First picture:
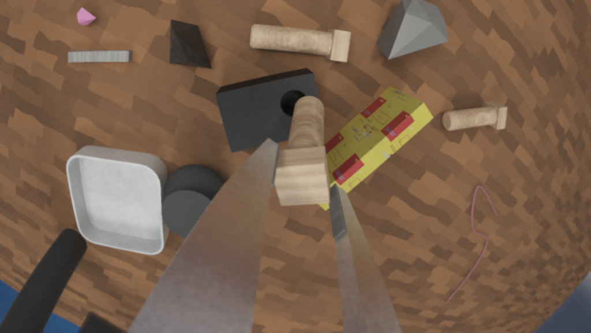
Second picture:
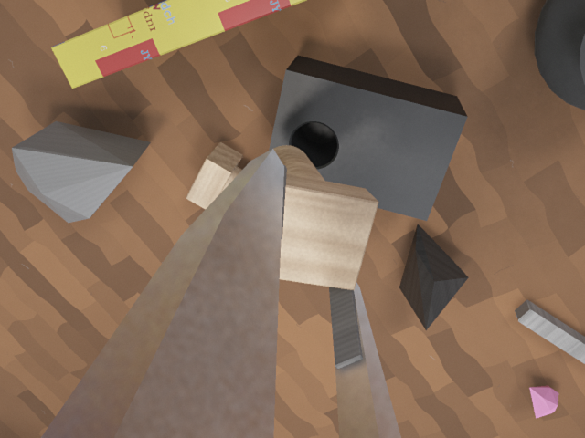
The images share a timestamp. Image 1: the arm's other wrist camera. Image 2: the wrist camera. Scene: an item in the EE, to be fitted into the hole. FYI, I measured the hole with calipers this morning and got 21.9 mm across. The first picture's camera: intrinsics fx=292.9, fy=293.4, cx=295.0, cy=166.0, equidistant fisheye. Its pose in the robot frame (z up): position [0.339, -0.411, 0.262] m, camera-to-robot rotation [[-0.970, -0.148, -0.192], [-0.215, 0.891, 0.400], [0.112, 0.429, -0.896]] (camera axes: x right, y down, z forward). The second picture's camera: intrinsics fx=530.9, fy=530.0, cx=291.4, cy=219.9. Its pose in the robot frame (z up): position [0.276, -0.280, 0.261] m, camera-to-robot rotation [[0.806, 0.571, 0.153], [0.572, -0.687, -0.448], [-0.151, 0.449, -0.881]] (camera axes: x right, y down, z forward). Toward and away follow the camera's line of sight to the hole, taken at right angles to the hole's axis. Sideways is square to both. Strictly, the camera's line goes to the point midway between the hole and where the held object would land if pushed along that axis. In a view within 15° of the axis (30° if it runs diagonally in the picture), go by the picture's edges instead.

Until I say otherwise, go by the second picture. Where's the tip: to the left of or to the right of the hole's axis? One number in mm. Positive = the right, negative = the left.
-7.9
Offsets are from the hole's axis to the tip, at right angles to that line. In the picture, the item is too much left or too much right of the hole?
Too much left
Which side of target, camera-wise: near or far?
Far.
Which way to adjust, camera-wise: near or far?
Near.
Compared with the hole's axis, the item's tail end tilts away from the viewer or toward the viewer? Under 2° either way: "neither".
Toward
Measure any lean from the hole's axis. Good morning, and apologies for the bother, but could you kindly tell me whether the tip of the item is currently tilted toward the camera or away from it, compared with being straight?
Away
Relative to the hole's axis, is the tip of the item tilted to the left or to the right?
Left
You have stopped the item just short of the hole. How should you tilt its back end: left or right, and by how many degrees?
Left, 12°
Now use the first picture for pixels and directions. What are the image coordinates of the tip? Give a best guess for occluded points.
(309, 108)
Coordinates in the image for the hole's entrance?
(294, 103)
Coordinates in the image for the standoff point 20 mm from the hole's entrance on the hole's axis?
(297, 109)
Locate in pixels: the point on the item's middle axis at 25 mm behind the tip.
(307, 125)
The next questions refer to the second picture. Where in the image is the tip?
(285, 169)
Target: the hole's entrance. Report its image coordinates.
(313, 145)
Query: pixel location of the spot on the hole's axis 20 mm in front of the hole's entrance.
(308, 160)
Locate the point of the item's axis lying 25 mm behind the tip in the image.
(292, 184)
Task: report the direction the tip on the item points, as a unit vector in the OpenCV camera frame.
[-0.13, -0.32, 0.94]
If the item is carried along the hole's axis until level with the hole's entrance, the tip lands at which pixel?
(295, 145)
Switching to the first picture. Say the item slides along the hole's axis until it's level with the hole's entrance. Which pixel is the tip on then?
(303, 99)
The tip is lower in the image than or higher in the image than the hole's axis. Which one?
Higher
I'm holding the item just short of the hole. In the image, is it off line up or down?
up
